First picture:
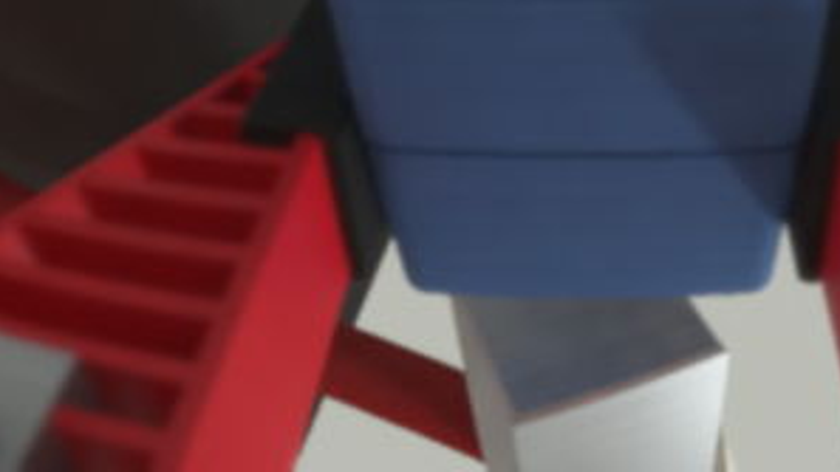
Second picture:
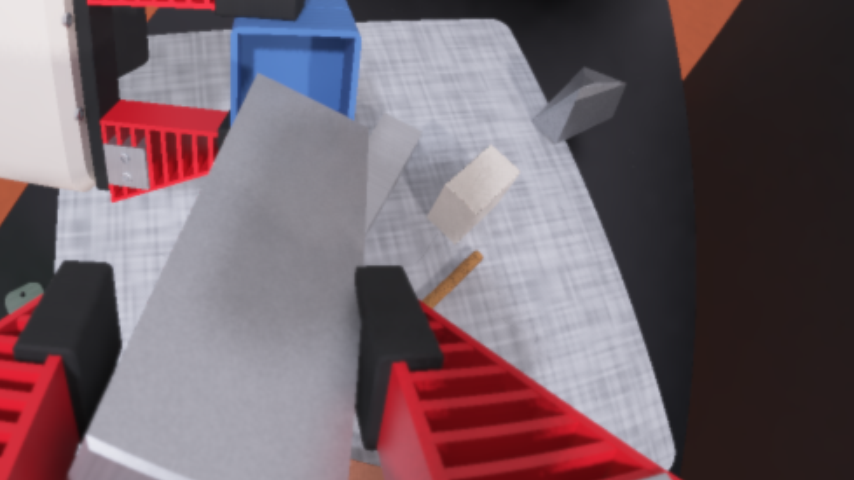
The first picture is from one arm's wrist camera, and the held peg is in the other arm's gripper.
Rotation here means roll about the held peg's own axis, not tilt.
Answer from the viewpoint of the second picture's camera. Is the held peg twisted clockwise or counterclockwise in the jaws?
Clockwise

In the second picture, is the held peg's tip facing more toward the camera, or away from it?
Away

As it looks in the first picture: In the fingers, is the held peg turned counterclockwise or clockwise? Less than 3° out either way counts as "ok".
Counterclockwise
